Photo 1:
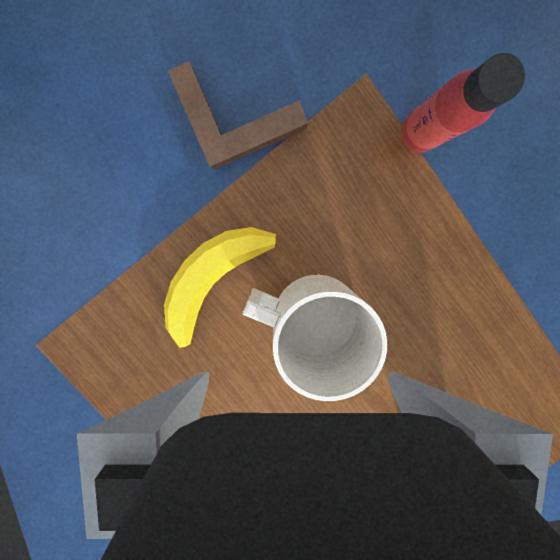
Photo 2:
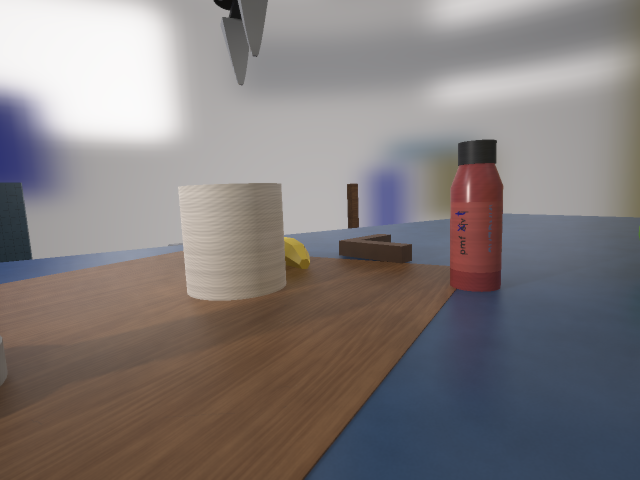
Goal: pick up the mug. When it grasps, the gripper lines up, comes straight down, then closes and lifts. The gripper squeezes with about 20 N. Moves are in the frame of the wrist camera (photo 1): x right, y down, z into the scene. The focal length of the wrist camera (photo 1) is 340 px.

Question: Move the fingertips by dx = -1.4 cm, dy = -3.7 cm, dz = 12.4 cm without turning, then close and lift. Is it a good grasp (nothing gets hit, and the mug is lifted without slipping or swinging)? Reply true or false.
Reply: false

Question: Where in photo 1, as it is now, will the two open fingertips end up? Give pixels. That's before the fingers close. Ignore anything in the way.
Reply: [223, 286] and [321, 287]

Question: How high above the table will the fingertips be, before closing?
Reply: 6.7 cm
